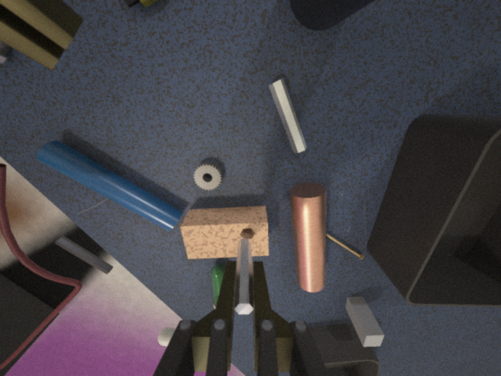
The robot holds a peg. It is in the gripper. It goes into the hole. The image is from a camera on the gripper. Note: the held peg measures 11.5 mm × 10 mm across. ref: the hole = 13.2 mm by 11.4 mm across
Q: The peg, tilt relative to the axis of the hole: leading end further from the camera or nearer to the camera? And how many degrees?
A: 1° nearer
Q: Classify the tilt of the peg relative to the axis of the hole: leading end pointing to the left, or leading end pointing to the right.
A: Left
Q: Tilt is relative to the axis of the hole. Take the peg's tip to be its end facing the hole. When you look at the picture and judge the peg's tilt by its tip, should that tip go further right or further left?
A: The tip should go further right.
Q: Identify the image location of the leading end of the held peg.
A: (244, 243)
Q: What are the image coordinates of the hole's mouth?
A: (247, 234)
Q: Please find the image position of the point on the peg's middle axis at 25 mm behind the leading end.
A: (244, 267)
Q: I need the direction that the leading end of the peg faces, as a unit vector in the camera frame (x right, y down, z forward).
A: [-0.02, -0.44, 0.90]
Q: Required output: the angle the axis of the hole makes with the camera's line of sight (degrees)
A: 38
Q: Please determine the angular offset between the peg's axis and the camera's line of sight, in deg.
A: 42
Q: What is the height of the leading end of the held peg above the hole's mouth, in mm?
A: 8.9
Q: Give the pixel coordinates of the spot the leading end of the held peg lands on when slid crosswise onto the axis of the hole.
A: (247, 240)
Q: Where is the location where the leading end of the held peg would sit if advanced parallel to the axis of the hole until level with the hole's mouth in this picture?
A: (244, 236)
